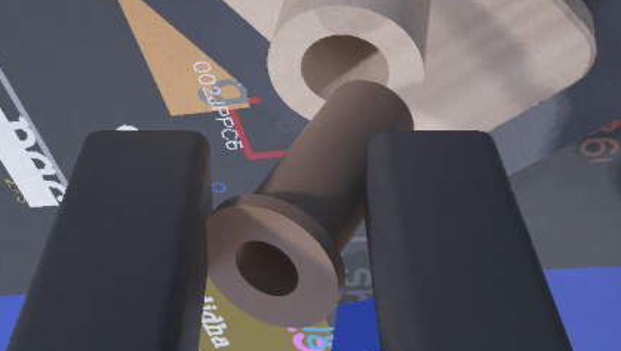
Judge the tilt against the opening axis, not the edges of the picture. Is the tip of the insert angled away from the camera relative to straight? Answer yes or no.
yes
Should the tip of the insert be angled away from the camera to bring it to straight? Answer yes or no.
no
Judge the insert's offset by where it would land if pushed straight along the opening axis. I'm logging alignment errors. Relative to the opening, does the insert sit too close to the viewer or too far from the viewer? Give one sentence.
It sits too close to the viewer.
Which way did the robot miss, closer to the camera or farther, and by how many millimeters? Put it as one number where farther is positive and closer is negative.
-1.5 mm
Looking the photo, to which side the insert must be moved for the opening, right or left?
Left
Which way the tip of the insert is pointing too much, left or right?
It points too much to the right.
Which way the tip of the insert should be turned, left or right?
It should be turned to the left.
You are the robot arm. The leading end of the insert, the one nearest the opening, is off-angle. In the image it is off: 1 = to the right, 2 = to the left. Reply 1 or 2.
1
